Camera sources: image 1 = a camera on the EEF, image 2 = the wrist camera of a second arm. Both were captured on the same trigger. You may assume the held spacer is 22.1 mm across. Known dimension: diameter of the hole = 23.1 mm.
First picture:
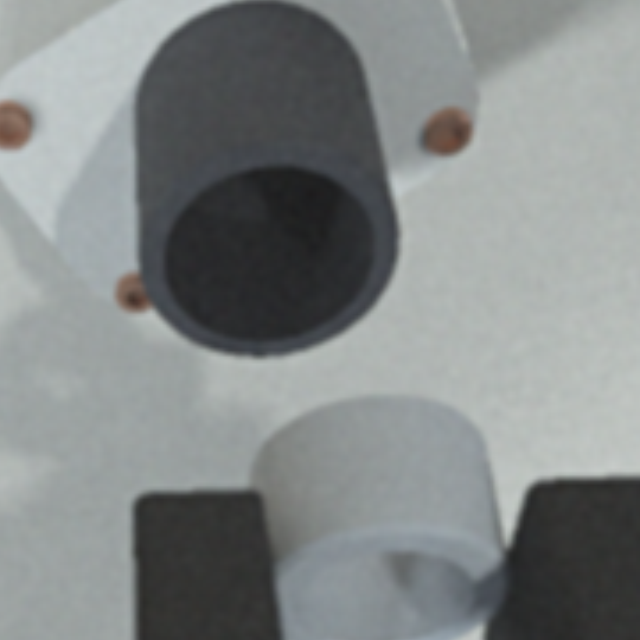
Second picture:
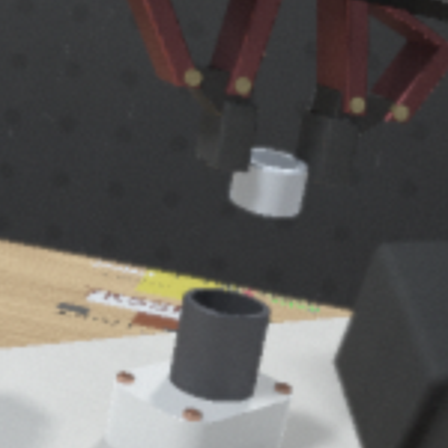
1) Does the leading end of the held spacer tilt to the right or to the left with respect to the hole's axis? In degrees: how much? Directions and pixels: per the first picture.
Right, 2 deg
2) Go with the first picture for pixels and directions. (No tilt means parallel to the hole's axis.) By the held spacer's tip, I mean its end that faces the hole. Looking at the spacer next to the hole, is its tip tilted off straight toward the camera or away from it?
Its tip is tilted off toward the camera.
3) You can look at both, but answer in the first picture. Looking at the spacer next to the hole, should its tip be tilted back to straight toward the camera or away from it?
Its tip should be tilted back away from the camera.
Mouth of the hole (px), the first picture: (269, 259)
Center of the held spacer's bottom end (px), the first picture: (367, 473)
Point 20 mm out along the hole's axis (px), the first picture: (284, 384)
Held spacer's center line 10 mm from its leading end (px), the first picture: (378, 561)
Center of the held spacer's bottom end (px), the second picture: (264, 202)
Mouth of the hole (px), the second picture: (227, 302)
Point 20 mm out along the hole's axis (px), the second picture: (238, 242)
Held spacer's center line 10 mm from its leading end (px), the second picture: (270, 172)
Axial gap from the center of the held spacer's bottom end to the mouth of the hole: 33.2 mm
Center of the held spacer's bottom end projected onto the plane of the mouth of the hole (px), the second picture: (245, 302)
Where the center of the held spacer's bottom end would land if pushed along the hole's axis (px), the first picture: (329, 252)
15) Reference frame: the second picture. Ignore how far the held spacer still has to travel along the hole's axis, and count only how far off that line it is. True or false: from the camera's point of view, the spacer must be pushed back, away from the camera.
False
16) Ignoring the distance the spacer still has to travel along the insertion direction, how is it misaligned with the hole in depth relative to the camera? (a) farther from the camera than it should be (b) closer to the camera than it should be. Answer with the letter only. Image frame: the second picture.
a
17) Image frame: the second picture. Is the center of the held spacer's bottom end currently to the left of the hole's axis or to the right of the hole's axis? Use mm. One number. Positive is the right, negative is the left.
+5.8
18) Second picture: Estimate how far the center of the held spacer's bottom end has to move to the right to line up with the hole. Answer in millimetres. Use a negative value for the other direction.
-5.8
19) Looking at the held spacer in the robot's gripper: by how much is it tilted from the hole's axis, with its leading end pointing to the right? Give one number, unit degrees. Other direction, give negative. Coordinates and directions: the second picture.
-2
